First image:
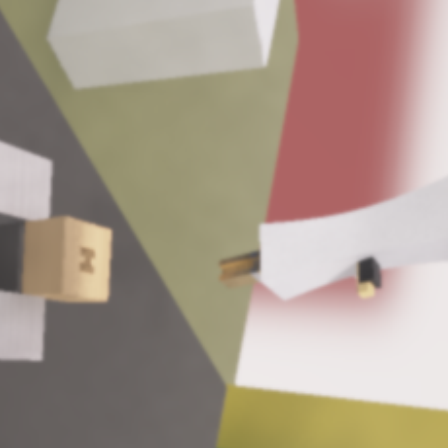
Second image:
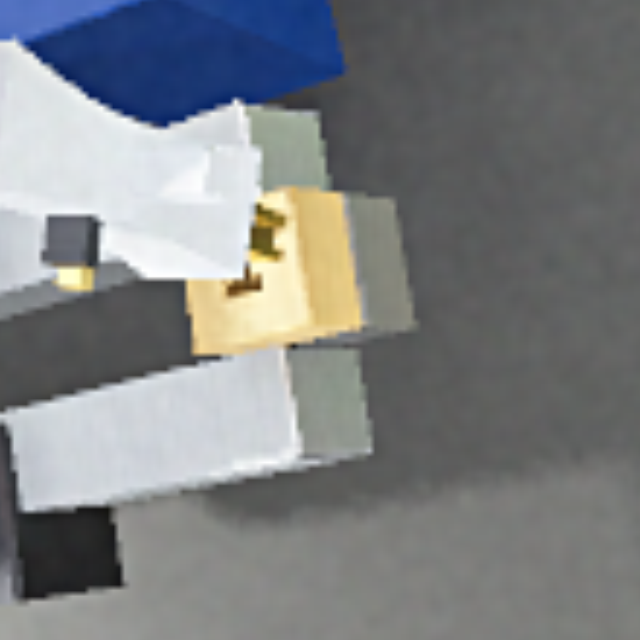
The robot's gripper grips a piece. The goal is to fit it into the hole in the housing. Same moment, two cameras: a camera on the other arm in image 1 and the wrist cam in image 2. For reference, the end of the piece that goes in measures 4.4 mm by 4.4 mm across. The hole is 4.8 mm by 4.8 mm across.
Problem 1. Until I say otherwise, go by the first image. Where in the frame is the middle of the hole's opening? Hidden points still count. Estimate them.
(88, 260)
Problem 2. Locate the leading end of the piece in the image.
(224, 274)
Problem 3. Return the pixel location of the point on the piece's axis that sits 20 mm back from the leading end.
(328, 249)
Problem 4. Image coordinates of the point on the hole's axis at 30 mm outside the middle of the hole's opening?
(229, 250)
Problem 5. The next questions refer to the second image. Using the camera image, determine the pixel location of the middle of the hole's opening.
(239, 272)
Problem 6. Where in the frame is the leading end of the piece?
(266, 239)
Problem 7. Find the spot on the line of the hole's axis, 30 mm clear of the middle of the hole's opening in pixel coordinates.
(64, 261)
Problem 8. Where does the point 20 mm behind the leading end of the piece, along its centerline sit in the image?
(133, 188)
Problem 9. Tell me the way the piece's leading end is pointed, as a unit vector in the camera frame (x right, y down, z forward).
[0.69, 0.13, 0.71]
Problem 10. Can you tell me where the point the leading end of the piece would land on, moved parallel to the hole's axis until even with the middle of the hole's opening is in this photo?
(380, 249)
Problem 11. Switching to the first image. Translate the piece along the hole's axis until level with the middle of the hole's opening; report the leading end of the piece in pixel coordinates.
(134, 278)
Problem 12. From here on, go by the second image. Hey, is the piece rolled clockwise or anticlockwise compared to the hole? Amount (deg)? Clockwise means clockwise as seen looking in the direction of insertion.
Unclear from this view: probably between 33.0° clockwise and 3.0° clockwise. I'd look again from closer, or from another side.
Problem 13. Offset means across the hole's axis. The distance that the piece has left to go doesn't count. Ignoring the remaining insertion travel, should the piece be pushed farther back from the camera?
Yes.
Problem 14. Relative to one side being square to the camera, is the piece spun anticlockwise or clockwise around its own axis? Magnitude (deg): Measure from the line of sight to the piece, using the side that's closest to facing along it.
Unclear from this view: probably between 5.0° clockwise and 34.0° anticlockwise. A closer look or another angle would help.
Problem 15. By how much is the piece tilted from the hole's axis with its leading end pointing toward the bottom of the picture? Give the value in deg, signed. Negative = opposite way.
9.9
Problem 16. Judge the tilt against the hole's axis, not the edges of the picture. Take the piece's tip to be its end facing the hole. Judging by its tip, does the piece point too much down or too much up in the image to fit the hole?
down
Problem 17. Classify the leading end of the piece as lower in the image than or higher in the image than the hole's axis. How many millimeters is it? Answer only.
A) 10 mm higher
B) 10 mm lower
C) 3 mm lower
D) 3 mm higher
D
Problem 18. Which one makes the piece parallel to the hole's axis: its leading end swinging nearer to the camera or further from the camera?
Further
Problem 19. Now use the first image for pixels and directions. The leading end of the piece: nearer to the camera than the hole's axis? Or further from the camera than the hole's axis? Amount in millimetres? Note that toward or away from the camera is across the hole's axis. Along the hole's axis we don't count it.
16 mm further
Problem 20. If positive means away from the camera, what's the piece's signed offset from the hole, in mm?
+16 mm
